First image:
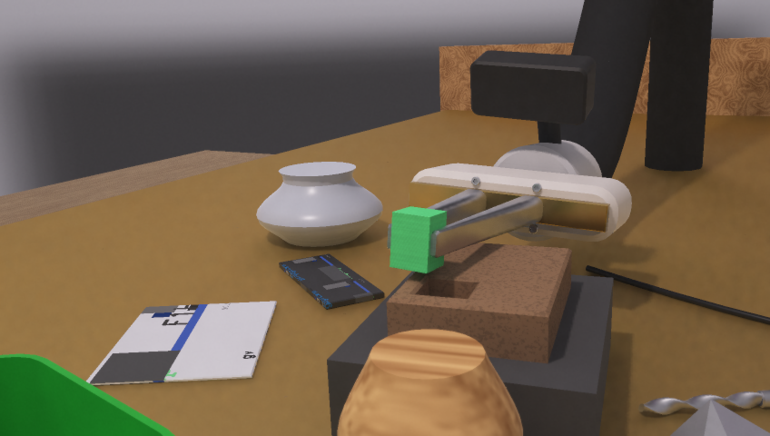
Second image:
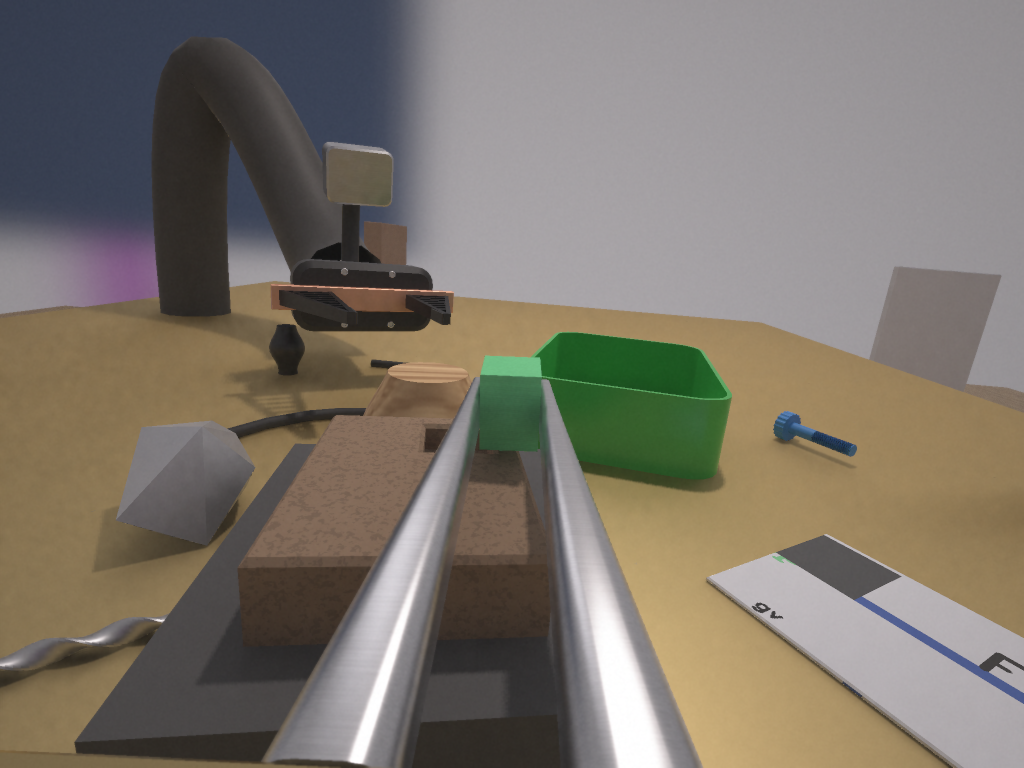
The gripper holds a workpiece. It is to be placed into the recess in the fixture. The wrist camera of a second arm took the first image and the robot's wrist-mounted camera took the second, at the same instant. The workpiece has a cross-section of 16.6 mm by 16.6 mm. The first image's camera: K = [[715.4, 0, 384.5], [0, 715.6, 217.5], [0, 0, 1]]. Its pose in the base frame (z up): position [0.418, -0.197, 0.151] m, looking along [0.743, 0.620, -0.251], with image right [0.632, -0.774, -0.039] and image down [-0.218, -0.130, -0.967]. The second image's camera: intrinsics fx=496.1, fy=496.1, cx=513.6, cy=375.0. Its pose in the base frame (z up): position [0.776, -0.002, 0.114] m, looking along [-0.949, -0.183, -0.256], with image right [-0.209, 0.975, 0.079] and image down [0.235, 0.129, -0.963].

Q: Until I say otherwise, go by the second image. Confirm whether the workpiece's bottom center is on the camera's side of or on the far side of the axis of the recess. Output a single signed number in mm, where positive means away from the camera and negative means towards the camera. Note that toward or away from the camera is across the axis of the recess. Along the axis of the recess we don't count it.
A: -7
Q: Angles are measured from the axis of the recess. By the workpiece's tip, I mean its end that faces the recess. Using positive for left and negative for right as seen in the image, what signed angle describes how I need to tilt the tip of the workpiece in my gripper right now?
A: 3°
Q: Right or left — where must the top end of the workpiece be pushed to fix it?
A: It must be pushed to the right.
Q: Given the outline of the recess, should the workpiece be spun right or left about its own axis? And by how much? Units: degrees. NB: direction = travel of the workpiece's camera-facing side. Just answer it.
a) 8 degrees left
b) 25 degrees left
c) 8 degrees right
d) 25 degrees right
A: c
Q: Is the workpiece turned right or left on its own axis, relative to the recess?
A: left
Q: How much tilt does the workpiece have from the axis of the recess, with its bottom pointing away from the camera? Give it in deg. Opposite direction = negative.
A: 5
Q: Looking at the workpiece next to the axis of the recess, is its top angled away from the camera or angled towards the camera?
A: towards
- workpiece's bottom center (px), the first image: (416, 266)
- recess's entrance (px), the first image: (446, 286)
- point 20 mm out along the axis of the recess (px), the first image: (445, 237)
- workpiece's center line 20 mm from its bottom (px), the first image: (419, 218)
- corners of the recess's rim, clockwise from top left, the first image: (428, 275), (478, 279), (466, 297), (413, 293)
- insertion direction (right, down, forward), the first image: [0.04, 0.97, 0.25]
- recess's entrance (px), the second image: (458, 437)
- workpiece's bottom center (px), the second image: (509, 437)
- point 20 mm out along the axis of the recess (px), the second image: (461, 376)
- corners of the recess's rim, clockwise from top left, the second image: (425, 424), (488, 426), (494, 452), (422, 450)
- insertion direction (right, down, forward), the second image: [-0.08, 0.96, 0.26]
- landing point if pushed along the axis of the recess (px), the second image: (508, 450)
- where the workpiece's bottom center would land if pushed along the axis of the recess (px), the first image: (417, 275)
